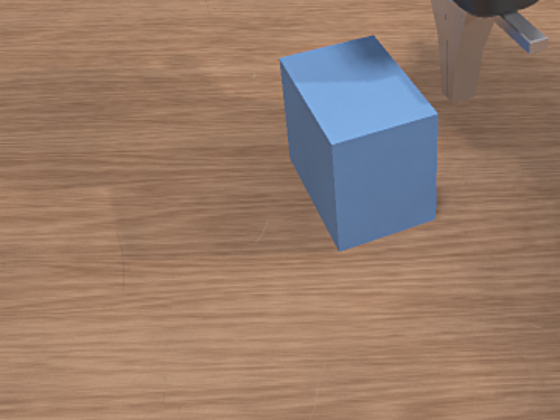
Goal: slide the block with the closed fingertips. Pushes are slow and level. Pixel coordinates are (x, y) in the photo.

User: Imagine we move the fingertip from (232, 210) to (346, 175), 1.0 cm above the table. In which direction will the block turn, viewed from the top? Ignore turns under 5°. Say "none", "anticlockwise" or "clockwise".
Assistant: none
